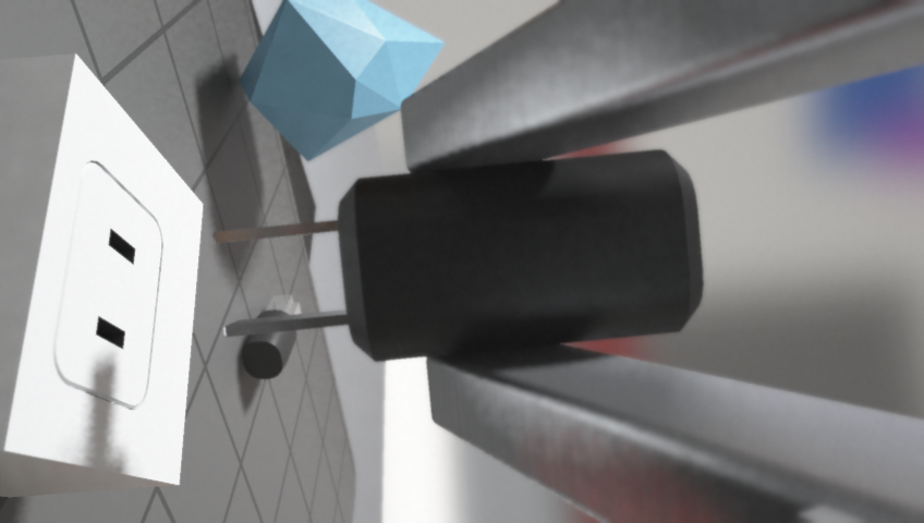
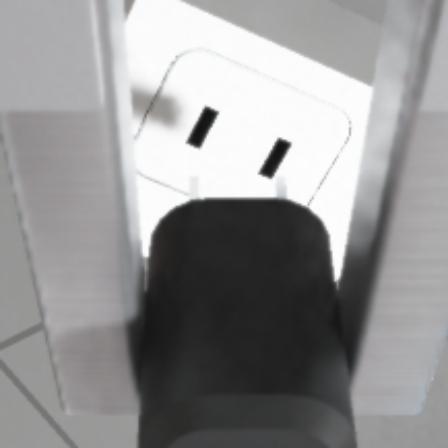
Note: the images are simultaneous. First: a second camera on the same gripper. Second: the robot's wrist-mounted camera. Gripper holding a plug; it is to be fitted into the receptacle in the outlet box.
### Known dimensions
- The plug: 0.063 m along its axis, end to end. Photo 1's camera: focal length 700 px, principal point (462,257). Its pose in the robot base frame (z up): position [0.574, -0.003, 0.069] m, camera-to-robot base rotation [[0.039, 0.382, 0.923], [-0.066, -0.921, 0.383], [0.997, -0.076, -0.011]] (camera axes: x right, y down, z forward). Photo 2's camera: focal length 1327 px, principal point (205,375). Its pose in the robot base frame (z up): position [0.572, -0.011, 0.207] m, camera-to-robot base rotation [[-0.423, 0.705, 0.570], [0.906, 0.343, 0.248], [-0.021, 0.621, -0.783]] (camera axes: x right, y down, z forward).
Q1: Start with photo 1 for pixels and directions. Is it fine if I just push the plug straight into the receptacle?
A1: Not yet. Roll the plug 25° clockwise, as seen from its rear end. Then push it straight in.

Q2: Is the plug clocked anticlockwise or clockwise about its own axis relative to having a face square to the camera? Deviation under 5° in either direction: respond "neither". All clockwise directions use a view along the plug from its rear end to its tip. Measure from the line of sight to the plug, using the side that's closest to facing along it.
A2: neither
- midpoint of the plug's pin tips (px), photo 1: (225,283)
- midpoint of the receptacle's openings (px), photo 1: (116,289)
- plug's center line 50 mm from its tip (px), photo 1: (584,247)
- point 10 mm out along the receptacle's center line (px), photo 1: (188,283)
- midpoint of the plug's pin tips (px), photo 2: (236,192)
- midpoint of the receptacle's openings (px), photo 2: (238,143)
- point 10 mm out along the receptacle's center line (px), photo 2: (238,175)
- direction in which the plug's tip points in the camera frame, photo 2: [0.00, -0.64, 0.77]
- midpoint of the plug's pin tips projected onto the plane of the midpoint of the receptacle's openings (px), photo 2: (237,143)
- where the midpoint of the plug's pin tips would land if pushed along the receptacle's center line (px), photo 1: (117,291)
